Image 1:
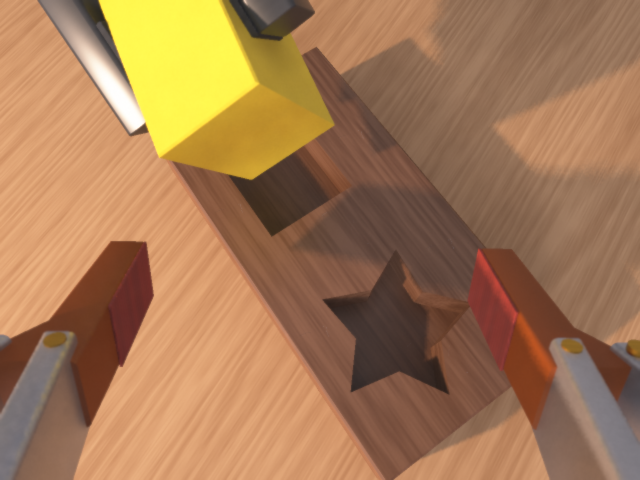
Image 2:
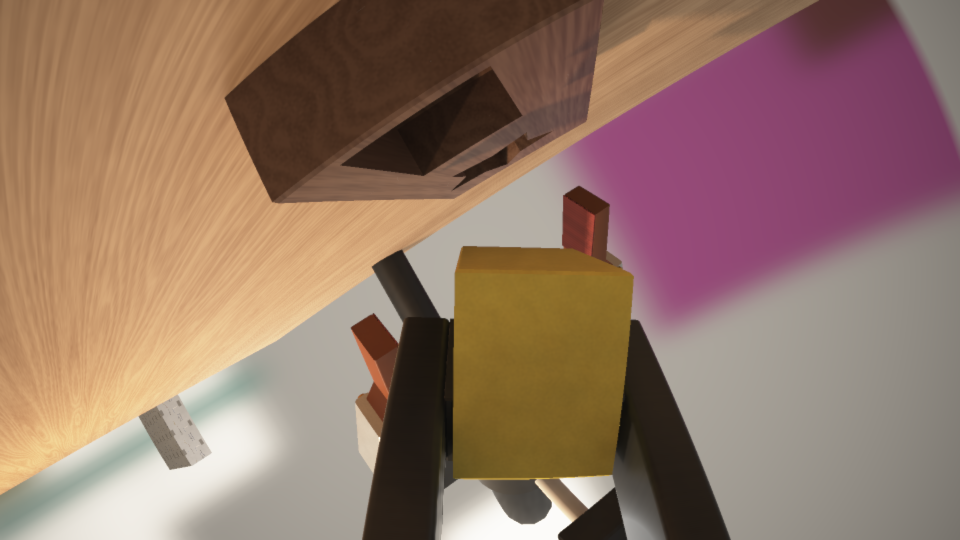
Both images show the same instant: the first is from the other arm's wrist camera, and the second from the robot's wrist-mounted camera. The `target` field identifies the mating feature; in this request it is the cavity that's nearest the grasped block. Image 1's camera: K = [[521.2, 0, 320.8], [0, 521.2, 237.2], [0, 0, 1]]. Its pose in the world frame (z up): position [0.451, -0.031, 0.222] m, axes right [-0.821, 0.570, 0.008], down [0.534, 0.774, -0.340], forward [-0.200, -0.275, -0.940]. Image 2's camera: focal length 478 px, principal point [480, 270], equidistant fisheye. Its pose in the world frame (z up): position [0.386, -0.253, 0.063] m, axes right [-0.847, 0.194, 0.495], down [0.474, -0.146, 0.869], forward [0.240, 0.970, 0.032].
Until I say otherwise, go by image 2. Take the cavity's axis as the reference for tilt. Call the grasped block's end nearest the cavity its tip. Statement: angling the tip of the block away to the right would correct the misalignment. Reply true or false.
false

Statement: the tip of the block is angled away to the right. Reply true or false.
true

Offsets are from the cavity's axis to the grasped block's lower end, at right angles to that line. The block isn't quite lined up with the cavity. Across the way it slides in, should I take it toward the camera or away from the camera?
away

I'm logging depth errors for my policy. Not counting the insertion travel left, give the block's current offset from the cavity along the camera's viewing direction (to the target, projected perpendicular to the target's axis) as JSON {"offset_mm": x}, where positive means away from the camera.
{"offset_mm": -6.2}

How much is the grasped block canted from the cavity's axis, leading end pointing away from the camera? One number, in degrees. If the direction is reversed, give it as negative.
-4

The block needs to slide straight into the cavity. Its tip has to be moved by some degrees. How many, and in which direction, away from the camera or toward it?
4 degrees, away from the camera.

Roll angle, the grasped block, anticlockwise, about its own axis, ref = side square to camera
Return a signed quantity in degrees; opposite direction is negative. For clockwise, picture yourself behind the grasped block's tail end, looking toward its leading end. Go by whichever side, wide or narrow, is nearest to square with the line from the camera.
-7

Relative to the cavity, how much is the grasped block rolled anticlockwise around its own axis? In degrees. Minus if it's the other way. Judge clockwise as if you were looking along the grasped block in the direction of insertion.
-13

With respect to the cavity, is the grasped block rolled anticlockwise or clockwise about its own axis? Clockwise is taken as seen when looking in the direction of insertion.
clockwise
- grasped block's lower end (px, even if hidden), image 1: [260, 83]
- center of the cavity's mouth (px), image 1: [271, 155]
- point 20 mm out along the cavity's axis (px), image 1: [266, 129]
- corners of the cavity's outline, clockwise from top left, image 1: [193, 125], [270, 82], [352, 185], [271, 236]
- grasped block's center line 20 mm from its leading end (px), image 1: [226, 64]
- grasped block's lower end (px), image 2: [529, 256]
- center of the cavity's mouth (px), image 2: [448, 134]
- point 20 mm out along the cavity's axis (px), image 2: [485, 197]
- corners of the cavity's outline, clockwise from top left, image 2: [339, 165], [490, 65], [522, 115], [423, 176]
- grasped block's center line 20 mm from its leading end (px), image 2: [526, 333]
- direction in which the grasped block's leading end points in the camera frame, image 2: [0.02, -0.99, -0.13]
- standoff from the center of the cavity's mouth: 38.9 mm
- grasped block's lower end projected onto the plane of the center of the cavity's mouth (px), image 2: [453, 124]
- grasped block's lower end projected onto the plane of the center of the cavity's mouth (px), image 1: [270, 141]
